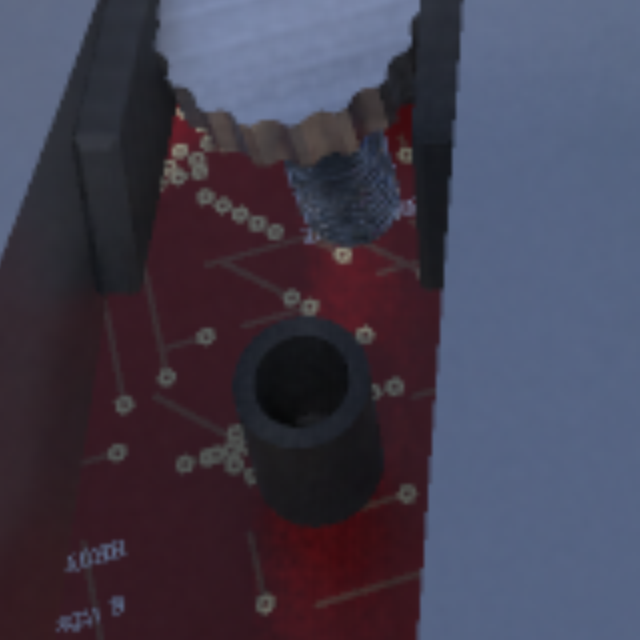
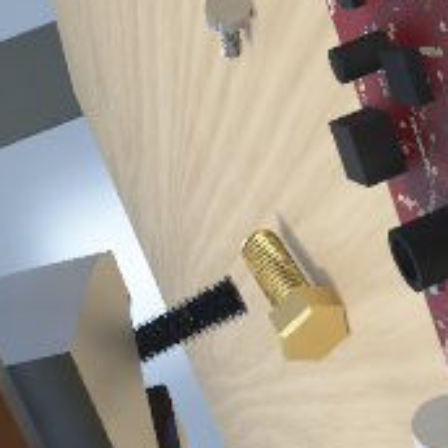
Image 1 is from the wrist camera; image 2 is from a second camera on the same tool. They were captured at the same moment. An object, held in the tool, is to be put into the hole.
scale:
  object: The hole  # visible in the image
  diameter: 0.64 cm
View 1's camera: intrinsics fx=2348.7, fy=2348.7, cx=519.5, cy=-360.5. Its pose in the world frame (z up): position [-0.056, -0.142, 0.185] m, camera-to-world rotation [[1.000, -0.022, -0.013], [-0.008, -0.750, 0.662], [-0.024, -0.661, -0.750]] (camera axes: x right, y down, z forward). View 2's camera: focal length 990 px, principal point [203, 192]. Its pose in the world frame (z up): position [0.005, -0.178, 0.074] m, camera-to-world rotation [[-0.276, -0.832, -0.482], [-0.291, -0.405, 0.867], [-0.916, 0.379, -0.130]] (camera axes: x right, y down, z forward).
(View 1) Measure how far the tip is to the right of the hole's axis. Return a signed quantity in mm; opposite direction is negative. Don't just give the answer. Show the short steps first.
Tip at [352, 204], hole at [301, 381]
Gap along the axis ≈ 22.6 mm
Pushed straight in, it lands at [378, 367]
Its miss has a component of 78.3 px to the right
Scale that way ≈ 15.18 px/mm
Offset = 78.3 / 15.18 = 5.2 mm
Answer: 5.2
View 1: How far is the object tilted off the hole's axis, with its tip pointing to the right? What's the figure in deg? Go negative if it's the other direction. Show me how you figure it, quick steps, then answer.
Tip at [352, 204]
20 mm back along its center line: [294, 26]
If it were straight, that would be at [323, 22]
The difference has a component of 29.2 px to the left
At about 19.0 px/mm, that's 29.2 / 19.0 = 1.5 mm
Its rear end leans asin(1.5 / 20) = 4° that way, so its tip points to the right
Answer: 4
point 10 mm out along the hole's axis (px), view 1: [286, 313]
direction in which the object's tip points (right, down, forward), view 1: [0.10, 0.65, 0.75]
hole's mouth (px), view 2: [404, 260]
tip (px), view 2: [238, 294]
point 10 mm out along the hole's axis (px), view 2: [337, 290]
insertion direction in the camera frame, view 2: [0.92, -0.38, 0.13]
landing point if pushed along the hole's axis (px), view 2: [394, 226]
